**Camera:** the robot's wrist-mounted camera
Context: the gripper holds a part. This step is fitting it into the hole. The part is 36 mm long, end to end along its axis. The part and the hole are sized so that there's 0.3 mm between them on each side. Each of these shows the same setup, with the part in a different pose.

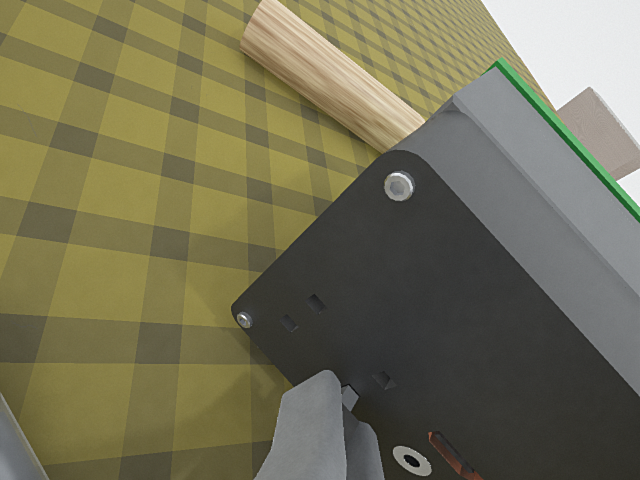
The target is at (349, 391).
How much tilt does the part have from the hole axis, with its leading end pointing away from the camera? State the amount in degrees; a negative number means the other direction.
-0.2
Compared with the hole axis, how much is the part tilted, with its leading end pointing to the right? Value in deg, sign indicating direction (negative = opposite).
0.2
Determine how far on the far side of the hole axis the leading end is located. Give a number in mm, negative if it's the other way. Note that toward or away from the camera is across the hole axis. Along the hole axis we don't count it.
0.1
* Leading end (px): (349, 392)
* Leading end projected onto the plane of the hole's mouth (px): (349, 391)

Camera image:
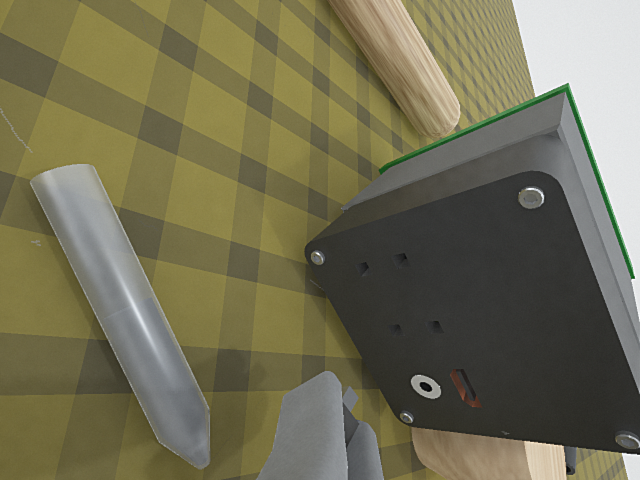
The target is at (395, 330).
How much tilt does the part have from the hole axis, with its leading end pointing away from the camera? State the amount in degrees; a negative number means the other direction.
0.0
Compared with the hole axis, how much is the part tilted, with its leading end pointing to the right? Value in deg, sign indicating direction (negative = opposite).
0.0
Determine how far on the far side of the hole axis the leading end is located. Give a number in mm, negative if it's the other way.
-4.2
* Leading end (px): (349, 392)
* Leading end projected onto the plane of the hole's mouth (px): (393, 317)

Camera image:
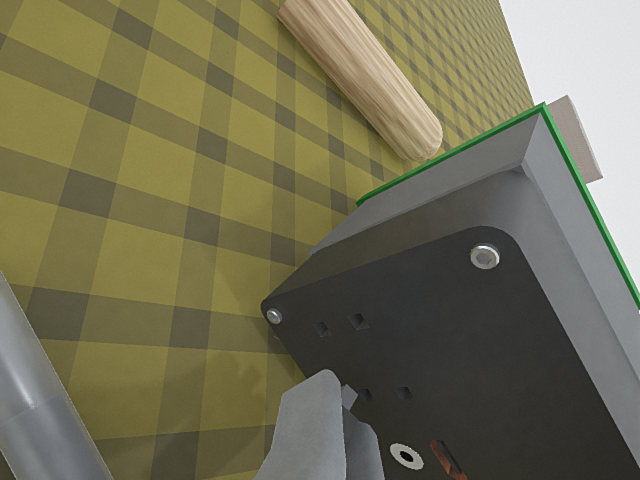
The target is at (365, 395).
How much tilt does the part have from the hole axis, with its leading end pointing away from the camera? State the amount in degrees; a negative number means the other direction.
-3.6
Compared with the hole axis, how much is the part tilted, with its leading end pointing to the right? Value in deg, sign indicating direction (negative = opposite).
0.1
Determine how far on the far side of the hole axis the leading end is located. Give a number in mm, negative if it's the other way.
-9.7
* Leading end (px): (348, 391)
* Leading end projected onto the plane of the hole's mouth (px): (362, 367)
